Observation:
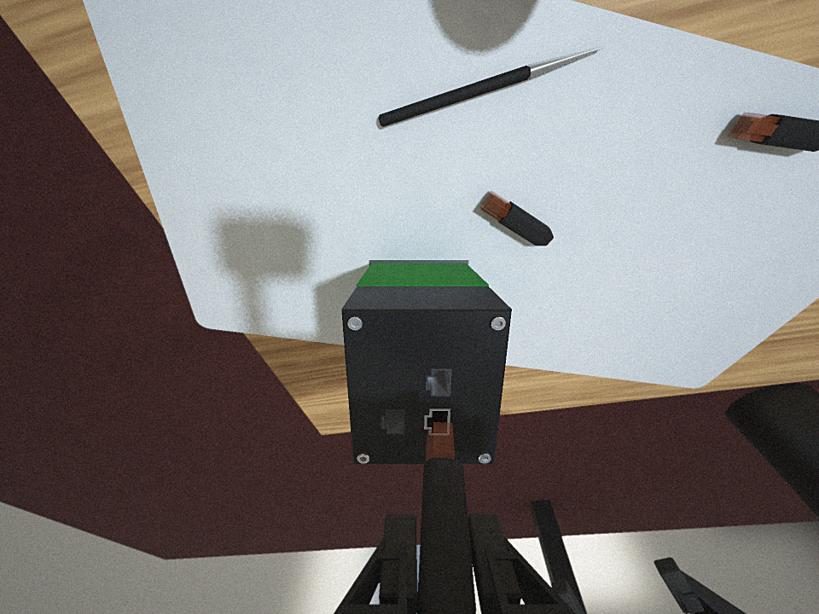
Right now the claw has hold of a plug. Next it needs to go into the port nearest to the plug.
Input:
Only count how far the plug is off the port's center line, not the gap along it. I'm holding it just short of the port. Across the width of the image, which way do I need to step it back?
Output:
To the right.
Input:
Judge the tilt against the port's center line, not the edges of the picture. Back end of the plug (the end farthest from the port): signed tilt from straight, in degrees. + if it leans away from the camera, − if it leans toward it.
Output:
4°
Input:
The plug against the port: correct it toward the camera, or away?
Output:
toward the camera
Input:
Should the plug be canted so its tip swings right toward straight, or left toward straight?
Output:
Left
